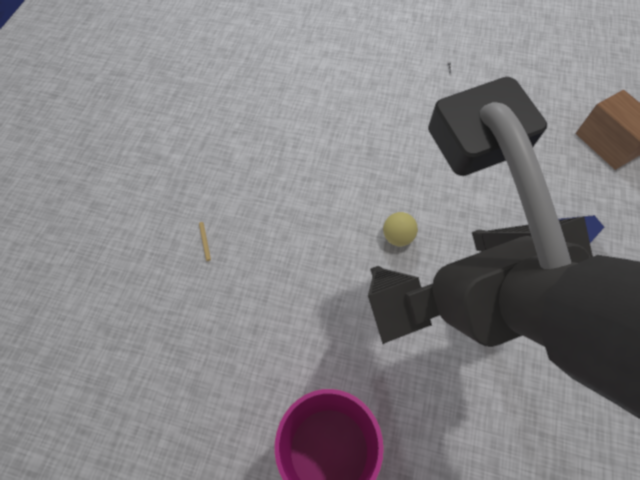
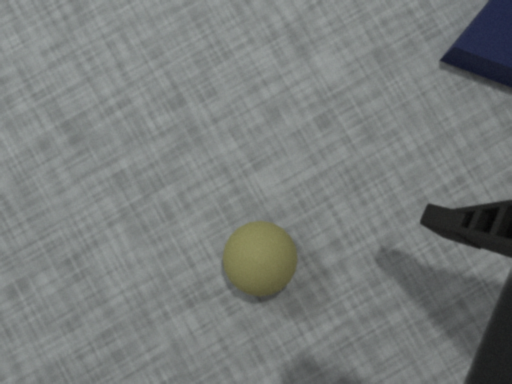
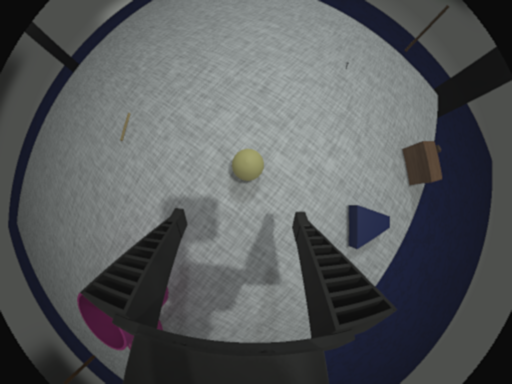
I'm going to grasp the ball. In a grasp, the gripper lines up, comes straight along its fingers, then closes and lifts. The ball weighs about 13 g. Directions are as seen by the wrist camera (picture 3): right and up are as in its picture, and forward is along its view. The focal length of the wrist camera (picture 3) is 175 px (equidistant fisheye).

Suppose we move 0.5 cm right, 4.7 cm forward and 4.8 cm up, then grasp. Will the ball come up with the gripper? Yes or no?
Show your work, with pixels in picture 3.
Open fingertips: [207, 166] and [289, 168]
Their height above the table: 1.8 cm
Way in: clear.
The fingers overlap it by 1.5 cm from their tips.
Width at the pads: 3.3 cm
Once gripped, the pads press on it about 15° from head-on.
Weight: about 13 g
Center of mass: [247, 164]
The pads can hold that.
Answer: Yes

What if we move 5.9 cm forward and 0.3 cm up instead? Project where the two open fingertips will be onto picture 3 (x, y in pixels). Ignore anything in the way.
[205, 207] and [282, 209]

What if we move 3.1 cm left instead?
[155, 215] and [254, 220]
